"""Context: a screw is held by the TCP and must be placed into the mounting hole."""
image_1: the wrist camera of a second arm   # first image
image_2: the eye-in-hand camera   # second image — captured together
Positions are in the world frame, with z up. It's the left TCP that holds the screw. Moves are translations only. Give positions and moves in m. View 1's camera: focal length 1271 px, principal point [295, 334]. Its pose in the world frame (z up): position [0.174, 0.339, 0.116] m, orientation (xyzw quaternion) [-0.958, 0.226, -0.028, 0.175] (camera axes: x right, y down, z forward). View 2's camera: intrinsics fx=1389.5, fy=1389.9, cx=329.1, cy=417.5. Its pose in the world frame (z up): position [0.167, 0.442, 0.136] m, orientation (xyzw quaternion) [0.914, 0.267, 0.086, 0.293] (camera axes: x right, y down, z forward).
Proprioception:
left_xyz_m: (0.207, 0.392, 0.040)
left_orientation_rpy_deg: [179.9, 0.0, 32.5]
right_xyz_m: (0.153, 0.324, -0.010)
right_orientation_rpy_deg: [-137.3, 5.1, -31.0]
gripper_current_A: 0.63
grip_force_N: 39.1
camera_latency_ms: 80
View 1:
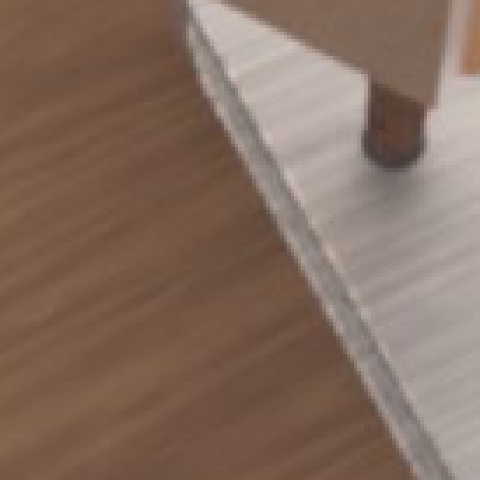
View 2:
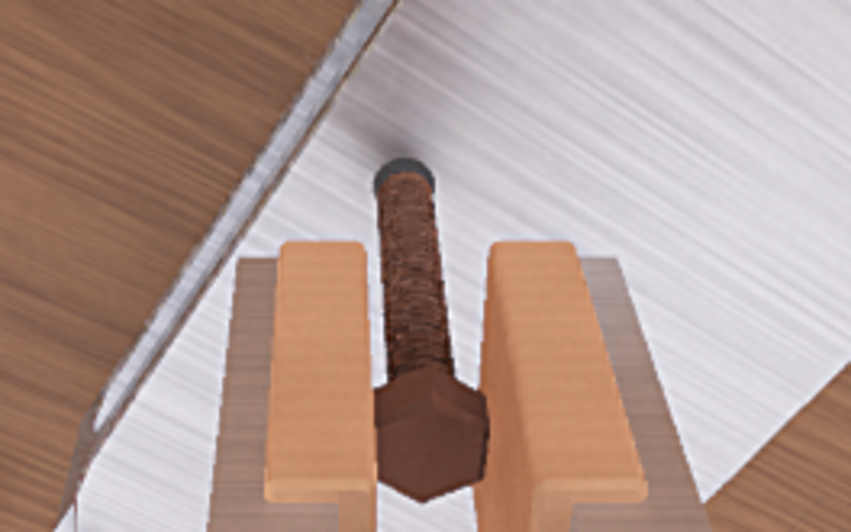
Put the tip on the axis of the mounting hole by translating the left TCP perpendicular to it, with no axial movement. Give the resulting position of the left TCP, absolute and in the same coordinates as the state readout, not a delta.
(0.207, 0.392, 0.040)
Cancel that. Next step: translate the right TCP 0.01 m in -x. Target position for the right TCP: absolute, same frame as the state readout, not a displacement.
(0.143, 0.324, -0.010)
